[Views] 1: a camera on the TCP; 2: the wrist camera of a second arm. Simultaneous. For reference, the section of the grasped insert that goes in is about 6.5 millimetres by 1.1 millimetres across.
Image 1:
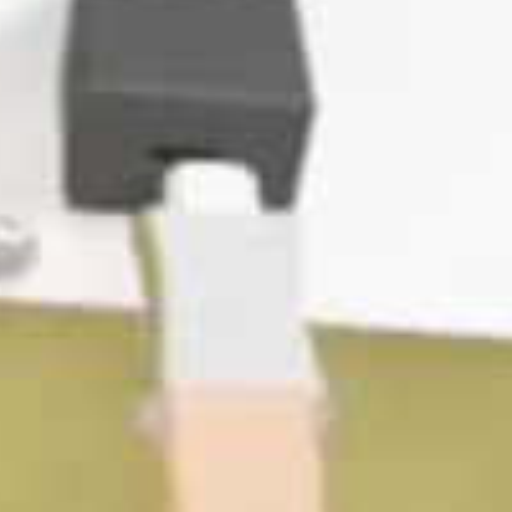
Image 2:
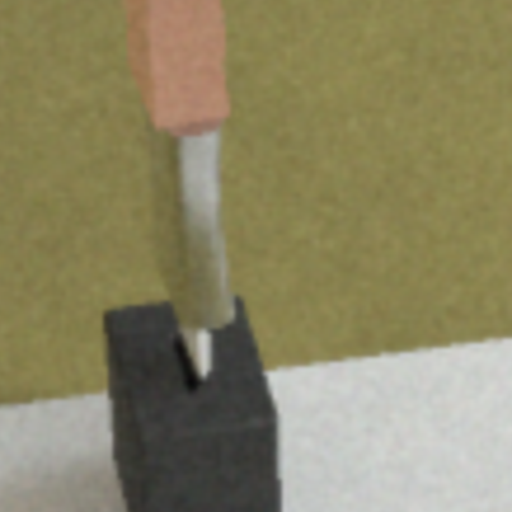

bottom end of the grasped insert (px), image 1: (210, 170)
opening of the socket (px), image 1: (188, 159)
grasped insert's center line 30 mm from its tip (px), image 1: (238, 460)
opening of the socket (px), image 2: (189, 362)
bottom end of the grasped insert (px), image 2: (197, 355)
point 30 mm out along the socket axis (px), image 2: (175, 53)
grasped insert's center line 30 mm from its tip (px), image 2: (175, 42)
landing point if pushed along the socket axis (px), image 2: (198, 372)
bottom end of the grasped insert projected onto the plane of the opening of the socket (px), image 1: (208, 156)

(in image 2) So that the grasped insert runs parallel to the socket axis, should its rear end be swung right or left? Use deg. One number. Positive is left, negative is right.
-1

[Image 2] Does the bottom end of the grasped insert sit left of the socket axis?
no

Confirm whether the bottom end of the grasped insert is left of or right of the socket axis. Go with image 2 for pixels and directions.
right

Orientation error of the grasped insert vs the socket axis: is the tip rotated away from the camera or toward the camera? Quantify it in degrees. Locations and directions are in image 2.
0°

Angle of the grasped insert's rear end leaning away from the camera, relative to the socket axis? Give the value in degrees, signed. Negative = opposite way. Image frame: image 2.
0

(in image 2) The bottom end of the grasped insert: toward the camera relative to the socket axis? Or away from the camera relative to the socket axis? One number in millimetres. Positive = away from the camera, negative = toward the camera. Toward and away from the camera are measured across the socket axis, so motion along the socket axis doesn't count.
-1.3

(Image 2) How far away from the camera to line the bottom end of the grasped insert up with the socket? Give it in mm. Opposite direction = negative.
1.3
